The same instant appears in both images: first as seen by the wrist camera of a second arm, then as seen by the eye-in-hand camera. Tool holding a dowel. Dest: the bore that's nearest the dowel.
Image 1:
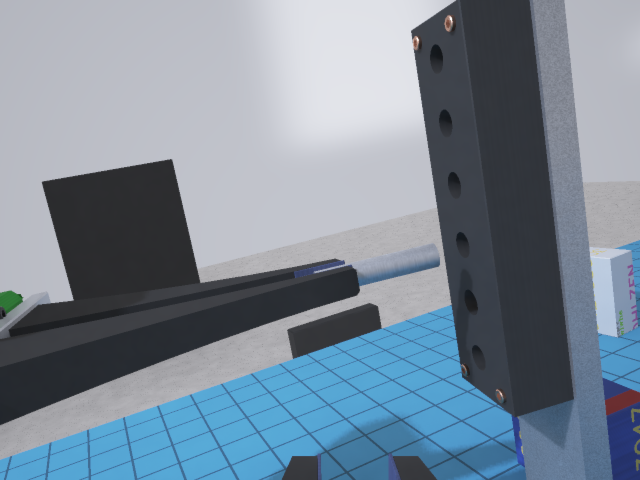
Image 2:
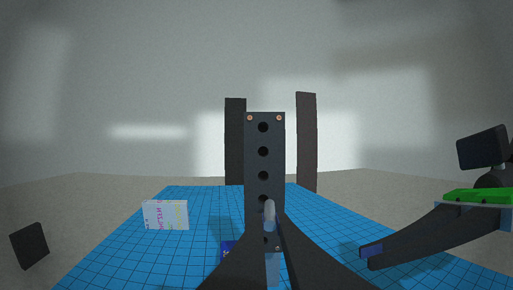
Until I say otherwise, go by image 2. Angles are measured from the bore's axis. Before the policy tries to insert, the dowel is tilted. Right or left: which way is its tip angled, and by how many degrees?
Right, 3.7 degrees

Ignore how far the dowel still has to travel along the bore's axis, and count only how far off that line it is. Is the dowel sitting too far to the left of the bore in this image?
No
